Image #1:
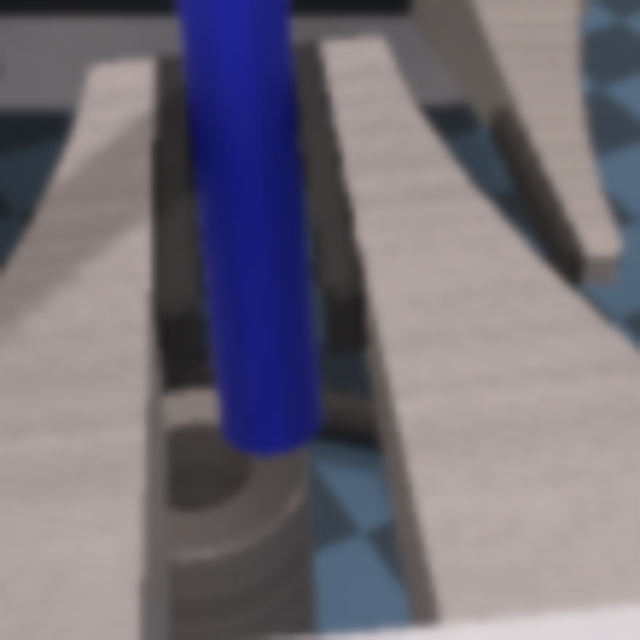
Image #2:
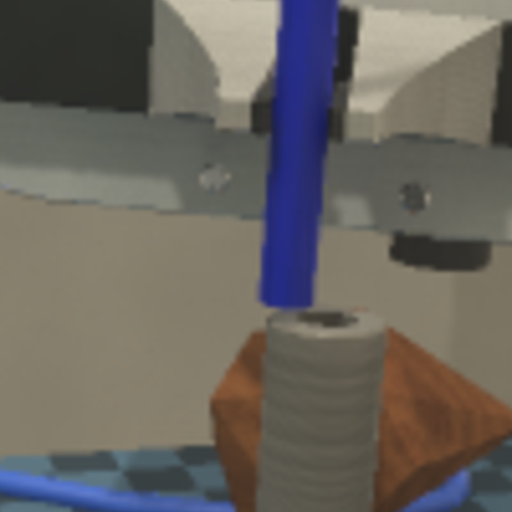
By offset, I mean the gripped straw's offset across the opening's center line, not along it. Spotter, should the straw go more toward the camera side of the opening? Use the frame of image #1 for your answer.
Yes
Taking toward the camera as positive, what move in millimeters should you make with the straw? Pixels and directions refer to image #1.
1.2 mm
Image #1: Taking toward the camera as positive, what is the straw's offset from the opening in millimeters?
-1.2 mm
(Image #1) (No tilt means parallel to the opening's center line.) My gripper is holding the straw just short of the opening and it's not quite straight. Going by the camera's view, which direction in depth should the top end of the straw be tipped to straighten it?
Toward the camera
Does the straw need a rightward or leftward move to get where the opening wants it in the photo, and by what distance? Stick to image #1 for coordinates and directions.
Leftward, 5.1 mm
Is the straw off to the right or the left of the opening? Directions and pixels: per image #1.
It's off to the right.
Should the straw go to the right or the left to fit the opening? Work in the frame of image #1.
It should go to the left.
